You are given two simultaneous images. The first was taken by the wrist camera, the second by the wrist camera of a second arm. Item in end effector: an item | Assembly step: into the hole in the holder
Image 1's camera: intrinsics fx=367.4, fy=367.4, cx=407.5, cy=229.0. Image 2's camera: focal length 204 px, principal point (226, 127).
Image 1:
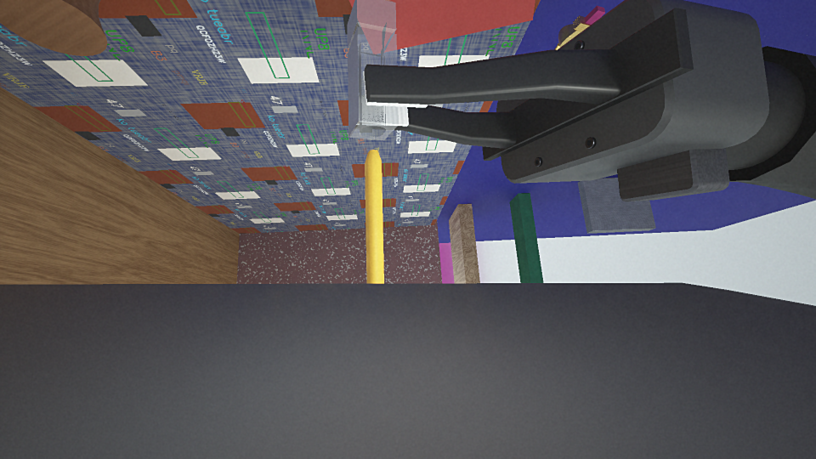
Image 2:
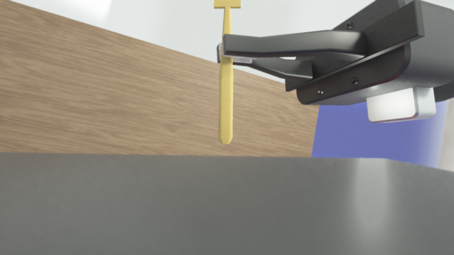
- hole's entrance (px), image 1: (372, 132)
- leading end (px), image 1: (372, 151)
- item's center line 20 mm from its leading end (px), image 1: (373, 205)
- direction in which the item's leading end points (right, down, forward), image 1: [-0.03, -1.00, 0.07]
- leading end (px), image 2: (225, 143)
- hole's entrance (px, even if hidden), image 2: (212, 159)
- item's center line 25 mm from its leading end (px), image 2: (225, 106)
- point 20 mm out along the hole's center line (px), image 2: (212, 128)
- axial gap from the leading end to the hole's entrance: 10.4 mm
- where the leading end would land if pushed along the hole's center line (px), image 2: (224, 159)
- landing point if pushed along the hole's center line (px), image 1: (372, 124)

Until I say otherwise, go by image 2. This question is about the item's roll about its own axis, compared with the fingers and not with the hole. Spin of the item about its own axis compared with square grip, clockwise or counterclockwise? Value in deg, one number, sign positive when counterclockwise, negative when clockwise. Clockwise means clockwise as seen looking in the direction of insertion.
-20

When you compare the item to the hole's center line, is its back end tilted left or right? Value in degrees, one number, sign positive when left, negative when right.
0

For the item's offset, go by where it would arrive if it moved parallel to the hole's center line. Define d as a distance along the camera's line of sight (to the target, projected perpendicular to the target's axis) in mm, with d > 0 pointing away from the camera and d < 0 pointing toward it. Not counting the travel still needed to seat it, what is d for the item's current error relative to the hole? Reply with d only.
1.7

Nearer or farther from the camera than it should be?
farther

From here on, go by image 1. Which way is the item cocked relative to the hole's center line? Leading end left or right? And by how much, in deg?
0 degrees
